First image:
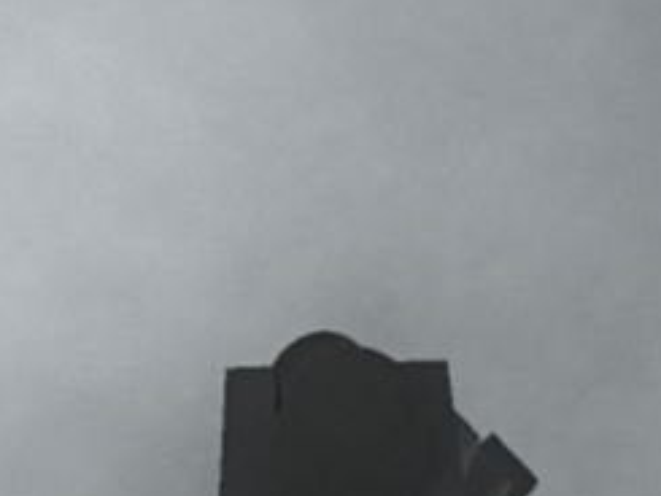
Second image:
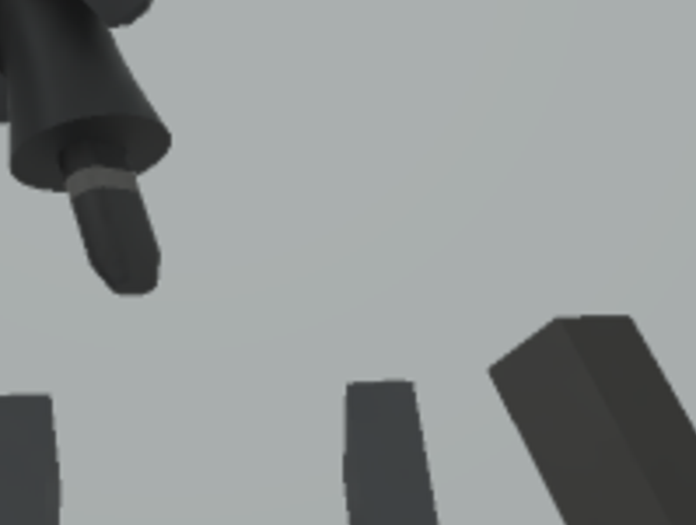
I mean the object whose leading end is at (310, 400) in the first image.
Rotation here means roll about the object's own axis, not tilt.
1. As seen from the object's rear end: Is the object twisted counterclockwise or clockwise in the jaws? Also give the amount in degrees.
Clockwise, 10°
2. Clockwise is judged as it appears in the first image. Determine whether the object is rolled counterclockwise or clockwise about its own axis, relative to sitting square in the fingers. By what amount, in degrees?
Clockwise, 10°
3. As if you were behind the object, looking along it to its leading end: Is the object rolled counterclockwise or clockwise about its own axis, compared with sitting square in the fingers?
Clockwise
